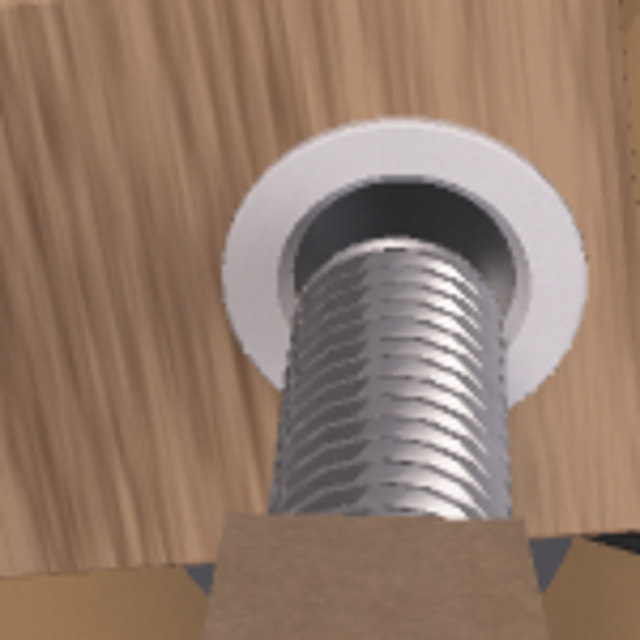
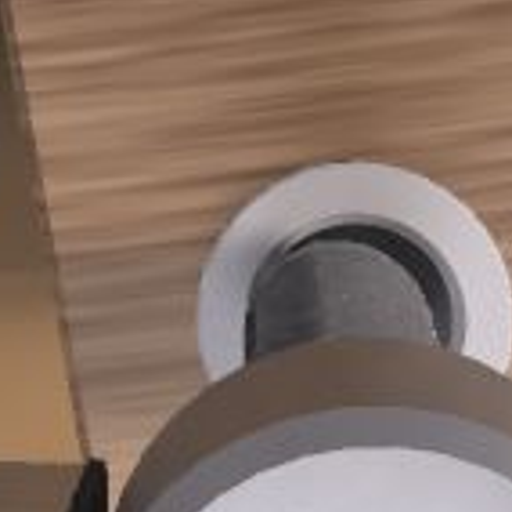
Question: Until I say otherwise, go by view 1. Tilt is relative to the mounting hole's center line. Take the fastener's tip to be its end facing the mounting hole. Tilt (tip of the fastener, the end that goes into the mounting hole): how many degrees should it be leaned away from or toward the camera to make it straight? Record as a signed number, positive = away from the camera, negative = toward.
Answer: -3.2°
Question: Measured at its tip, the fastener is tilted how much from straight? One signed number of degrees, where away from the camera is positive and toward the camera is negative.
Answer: +3.2°
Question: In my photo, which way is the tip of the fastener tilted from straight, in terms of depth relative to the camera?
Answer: Away from the camera
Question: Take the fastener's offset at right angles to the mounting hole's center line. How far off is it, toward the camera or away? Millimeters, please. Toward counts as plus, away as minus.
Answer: -1.8 mm
